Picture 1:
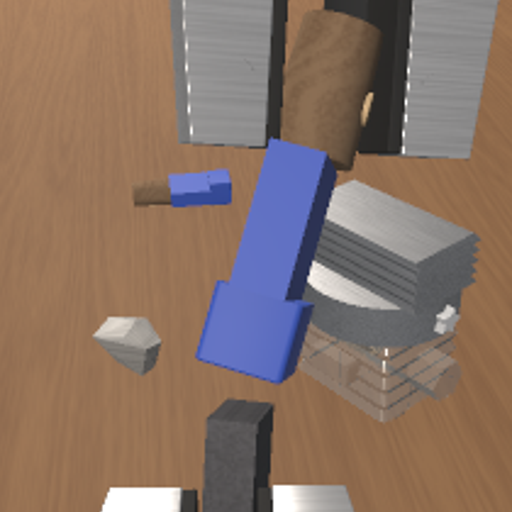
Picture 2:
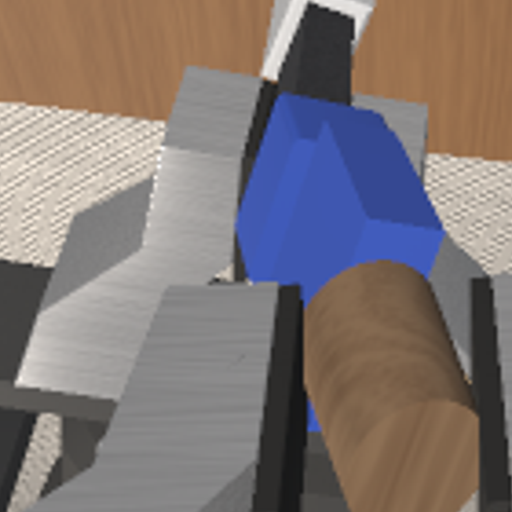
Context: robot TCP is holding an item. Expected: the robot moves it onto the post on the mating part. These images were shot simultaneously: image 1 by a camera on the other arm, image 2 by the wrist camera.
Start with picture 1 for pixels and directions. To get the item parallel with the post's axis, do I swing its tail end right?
no
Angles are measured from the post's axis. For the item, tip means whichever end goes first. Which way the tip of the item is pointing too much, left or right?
It points too much to the left.
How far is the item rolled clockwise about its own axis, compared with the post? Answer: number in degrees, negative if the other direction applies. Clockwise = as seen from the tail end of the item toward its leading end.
-2.3
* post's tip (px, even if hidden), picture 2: (300, 182)
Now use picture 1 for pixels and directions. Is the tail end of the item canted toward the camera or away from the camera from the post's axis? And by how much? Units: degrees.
away, 5.3 degrees
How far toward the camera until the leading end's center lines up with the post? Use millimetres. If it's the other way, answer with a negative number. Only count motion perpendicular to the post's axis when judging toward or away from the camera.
4.5
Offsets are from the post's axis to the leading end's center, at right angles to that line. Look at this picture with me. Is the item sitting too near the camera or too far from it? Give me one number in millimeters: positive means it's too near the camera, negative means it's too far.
-4.5 mm
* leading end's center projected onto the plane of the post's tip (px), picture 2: (310, 145)
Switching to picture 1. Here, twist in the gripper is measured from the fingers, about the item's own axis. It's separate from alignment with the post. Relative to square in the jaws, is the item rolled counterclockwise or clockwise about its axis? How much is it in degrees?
clockwise, 20.6 degrees
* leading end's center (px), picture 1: (247, 367)
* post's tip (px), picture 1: (241, 410)
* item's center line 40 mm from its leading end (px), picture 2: (405, 434)
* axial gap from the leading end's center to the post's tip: 4.4 mm
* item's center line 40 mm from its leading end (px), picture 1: (335, 57)
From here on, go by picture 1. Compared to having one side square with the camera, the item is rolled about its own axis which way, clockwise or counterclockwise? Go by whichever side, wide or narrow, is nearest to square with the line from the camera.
clockwise
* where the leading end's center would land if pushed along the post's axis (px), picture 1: (245, 401)
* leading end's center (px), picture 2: (308, 169)
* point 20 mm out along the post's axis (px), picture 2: (286, 306)
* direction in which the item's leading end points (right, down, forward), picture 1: [-0.27, 0.96, 0.04]
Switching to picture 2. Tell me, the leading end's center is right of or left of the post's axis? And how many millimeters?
right, 0.6 mm
